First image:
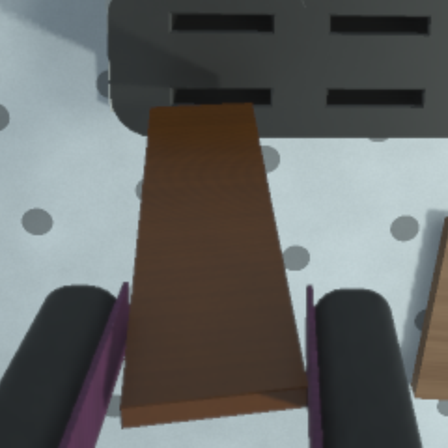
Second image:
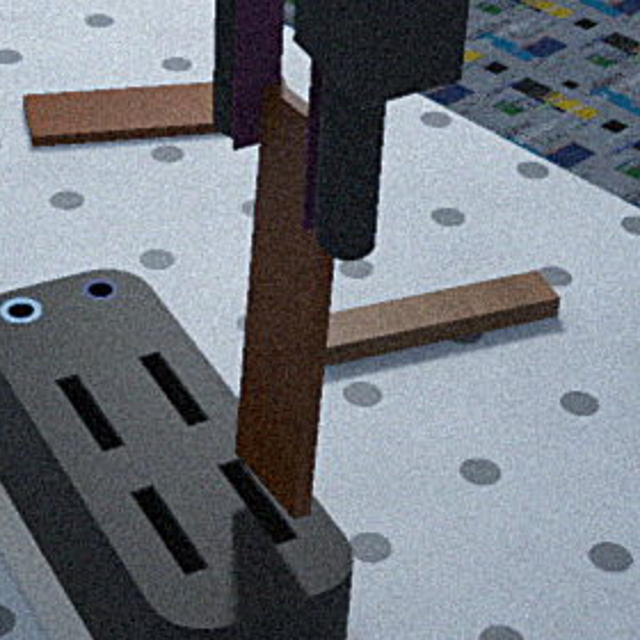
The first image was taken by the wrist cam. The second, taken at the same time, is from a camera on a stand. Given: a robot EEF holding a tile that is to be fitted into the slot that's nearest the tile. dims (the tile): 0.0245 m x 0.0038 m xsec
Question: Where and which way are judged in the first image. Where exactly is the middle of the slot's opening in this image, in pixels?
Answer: (221, 97)

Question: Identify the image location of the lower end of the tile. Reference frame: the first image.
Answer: (201, 111)

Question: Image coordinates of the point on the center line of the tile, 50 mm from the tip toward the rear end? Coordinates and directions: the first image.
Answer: (208, 248)

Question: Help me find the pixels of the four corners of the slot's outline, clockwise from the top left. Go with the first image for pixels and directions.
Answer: (172, 89), (270, 89), (270, 105), (172, 104)

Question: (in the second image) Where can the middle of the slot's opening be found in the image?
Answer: (256, 500)

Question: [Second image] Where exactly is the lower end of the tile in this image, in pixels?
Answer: (271, 484)

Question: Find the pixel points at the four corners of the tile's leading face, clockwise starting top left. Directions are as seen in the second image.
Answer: (234, 453), (251, 449), (310, 515), (293, 520)

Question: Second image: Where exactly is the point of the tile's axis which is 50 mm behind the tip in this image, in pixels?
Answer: (291, 260)

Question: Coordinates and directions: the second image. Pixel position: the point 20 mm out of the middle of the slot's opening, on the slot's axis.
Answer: (261, 422)

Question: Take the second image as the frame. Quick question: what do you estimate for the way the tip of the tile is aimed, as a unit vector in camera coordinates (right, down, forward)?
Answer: [-0.08, 0.92, 0.37]

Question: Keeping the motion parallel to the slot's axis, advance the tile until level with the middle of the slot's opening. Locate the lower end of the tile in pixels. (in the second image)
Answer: (269, 513)

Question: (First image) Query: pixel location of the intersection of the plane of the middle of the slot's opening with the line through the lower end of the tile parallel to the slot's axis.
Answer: (204, 99)

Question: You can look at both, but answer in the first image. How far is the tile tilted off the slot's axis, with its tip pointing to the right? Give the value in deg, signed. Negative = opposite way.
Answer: -6

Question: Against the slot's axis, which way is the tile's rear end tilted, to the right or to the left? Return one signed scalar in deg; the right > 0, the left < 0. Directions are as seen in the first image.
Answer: 6

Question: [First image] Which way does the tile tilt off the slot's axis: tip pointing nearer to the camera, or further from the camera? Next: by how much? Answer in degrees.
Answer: Nearer, 4 degrees

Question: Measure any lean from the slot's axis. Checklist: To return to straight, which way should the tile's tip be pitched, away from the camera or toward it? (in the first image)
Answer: The tip should be pitched 4° away from the camera.

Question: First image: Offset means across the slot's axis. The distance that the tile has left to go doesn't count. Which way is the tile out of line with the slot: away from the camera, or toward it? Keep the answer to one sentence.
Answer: It is out of line away from the camera.

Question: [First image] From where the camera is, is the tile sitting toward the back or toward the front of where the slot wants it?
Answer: back

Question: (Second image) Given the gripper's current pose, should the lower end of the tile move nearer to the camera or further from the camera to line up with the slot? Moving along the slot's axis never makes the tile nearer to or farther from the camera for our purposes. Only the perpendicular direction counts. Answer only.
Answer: Further

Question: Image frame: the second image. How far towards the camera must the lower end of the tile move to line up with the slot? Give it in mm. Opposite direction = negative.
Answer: -3.6

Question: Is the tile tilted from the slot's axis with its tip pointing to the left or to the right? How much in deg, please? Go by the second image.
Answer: Left, 1 degree

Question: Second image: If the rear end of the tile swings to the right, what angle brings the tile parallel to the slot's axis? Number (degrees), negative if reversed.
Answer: -1
